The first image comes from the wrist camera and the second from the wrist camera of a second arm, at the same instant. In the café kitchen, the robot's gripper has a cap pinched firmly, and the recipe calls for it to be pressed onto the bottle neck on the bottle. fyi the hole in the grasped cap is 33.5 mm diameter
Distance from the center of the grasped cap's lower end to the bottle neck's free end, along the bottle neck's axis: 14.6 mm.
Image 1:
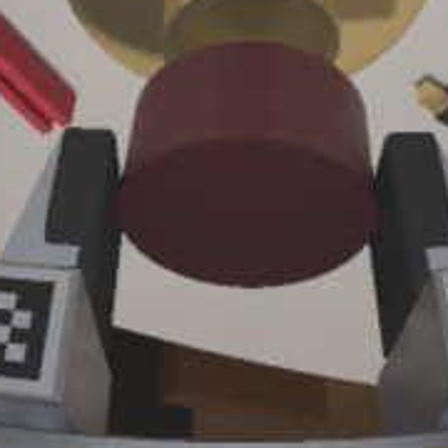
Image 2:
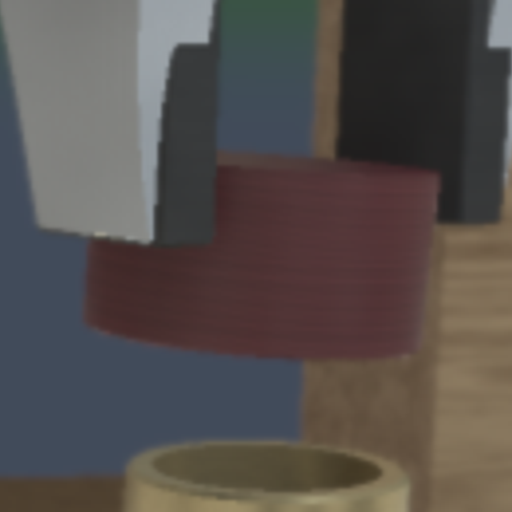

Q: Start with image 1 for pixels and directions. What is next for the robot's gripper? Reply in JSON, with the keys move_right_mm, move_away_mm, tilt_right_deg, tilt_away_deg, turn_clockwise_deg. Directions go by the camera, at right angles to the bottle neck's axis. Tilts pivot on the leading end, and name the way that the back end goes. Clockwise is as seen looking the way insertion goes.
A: {"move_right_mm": 0.6, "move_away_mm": -3.7, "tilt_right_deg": 3, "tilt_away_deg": 2, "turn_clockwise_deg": 0}
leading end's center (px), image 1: (250, 127)
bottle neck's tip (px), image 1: (251, 50)
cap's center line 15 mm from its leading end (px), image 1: (247, 199)
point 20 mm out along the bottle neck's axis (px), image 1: (254, 137)
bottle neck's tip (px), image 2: (266, 466)
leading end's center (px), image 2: (250, 334)
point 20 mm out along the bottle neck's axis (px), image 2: (273, 290)
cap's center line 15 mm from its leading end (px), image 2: (262, 201)
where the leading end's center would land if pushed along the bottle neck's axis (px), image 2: (245, 461)
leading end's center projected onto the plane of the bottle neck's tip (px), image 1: (248, 65)

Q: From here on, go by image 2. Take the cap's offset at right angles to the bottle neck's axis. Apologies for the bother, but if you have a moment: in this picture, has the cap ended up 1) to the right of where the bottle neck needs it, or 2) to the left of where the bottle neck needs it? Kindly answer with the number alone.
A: 2

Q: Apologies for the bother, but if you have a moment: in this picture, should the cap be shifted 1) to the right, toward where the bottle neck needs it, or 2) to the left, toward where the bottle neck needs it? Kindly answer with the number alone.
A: 1
